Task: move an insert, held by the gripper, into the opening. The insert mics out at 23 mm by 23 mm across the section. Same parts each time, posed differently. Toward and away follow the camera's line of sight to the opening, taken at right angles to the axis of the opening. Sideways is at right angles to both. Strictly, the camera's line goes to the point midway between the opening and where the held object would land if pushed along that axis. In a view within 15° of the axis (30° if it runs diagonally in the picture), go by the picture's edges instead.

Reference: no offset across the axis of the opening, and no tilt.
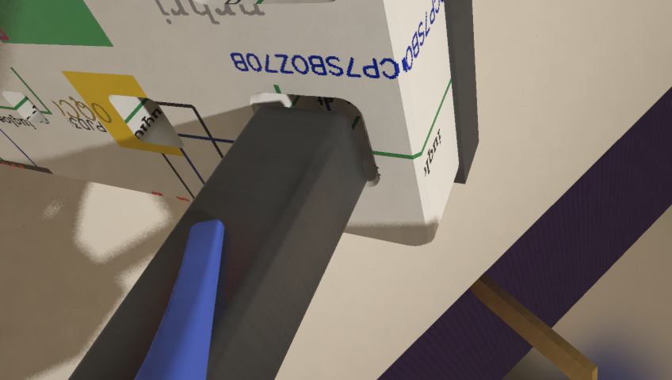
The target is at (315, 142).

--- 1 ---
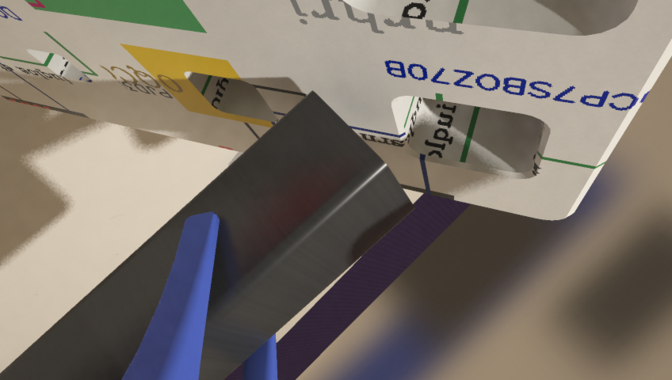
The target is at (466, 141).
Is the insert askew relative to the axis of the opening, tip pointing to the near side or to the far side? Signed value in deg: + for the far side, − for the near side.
-13

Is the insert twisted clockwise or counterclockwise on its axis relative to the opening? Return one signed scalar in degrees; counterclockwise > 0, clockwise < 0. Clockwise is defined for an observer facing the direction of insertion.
7

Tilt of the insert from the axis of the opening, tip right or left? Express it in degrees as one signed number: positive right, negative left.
31

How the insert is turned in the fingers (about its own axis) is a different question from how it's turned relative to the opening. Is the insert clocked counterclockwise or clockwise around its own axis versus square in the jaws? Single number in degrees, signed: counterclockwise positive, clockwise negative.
-11

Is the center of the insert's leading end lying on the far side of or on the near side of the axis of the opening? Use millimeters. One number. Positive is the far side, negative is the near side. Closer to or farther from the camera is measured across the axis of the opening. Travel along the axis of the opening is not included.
-2.2
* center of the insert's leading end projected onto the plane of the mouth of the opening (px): (378, 111)
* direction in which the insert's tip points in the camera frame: [0.74, -0.67, -0.02]

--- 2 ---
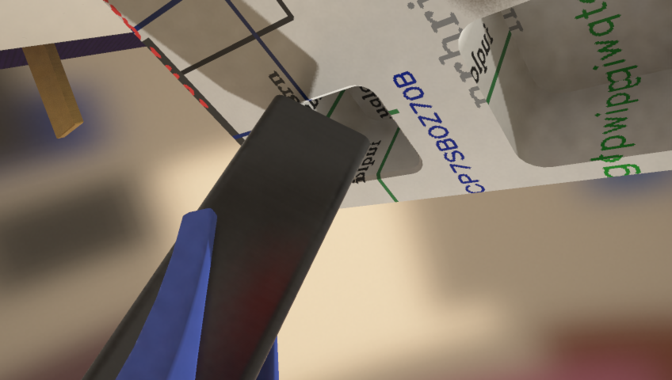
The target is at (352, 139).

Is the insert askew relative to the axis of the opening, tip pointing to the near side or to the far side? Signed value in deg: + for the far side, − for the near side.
0

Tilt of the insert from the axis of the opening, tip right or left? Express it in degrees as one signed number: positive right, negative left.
0

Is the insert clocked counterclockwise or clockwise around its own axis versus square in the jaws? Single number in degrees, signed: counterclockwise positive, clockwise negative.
-30

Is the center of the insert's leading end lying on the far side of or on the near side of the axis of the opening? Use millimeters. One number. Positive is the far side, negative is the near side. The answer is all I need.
-0.7
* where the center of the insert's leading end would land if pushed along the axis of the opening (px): (326, 123)
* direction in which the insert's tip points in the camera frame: [0.38, -0.75, 0.54]

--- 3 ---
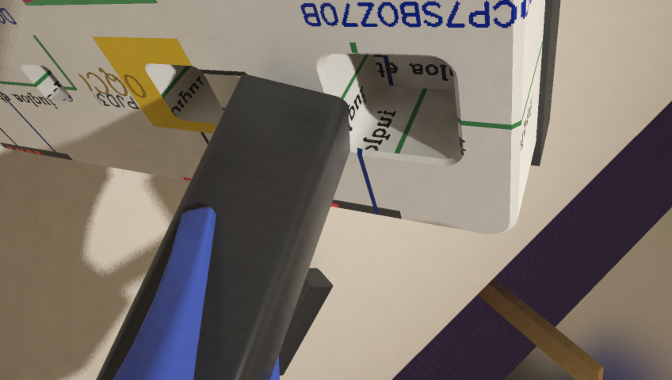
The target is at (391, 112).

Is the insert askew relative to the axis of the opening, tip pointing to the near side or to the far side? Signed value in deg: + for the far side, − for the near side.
-10

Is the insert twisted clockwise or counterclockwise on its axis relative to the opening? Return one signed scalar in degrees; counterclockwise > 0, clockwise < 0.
-17

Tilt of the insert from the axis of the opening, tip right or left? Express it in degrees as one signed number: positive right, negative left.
-8

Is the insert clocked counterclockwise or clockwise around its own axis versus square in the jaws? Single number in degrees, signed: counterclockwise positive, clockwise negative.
-16

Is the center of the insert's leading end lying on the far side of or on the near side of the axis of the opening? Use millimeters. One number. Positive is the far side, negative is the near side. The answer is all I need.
11.8
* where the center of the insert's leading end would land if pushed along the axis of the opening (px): (304, 106)
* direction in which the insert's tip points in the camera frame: [0.31, -0.88, 0.37]

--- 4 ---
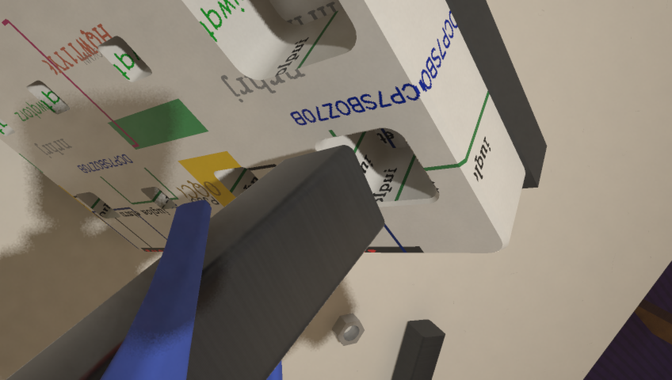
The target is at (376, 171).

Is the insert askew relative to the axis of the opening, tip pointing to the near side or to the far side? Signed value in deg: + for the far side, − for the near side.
16

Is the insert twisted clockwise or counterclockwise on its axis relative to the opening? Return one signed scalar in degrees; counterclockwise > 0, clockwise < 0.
2

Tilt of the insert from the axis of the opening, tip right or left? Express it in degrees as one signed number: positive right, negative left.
12

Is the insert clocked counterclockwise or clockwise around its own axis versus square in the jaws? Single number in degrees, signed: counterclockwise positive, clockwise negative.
22

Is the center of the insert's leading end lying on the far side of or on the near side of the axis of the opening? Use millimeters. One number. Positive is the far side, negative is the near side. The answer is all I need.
-2.1
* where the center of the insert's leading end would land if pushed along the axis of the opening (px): (351, 154)
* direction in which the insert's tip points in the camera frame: [0.48, -0.48, 0.73]

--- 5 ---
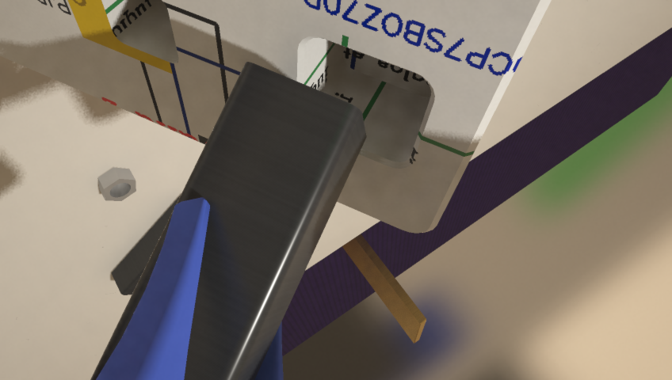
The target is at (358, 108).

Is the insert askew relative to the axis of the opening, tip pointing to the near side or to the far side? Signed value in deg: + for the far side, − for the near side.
-27

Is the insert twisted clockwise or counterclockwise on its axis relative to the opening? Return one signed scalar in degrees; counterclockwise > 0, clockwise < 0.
-1

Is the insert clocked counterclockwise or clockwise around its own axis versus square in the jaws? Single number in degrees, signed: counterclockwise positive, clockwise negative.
-24

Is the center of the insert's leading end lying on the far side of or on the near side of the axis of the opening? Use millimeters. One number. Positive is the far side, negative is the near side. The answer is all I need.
-0.6
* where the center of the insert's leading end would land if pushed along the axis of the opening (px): (324, 83)
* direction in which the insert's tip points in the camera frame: [0.42, -0.90, 0.08]

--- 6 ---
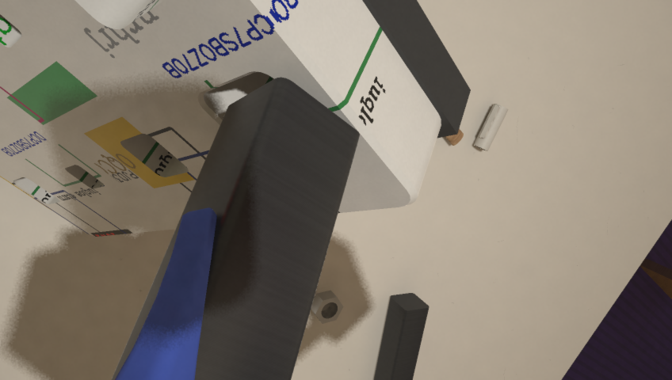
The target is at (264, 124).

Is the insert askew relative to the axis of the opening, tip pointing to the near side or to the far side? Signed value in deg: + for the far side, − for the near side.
-4

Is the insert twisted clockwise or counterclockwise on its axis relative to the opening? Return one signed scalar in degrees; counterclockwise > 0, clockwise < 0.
7

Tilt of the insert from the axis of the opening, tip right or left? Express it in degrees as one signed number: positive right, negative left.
-8

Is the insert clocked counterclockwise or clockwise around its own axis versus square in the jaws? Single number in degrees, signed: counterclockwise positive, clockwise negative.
30

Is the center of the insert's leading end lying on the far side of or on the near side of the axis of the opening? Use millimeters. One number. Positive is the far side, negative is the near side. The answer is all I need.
-12.1
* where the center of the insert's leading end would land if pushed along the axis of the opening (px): (299, 109)
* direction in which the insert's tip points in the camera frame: [0.25, -0.87, 0.42]
